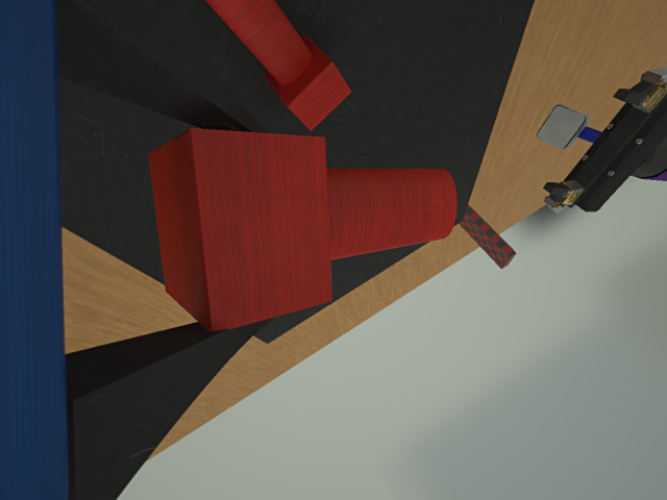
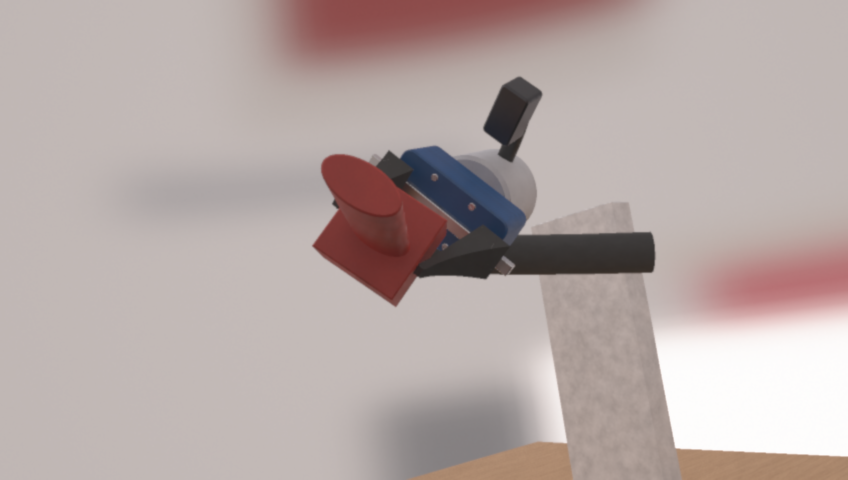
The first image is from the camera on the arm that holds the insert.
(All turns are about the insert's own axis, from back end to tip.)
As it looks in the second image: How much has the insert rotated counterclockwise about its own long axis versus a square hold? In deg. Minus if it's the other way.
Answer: 6.7
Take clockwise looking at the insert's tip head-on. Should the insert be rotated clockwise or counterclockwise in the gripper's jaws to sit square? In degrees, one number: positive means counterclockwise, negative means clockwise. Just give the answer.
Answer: -6.7
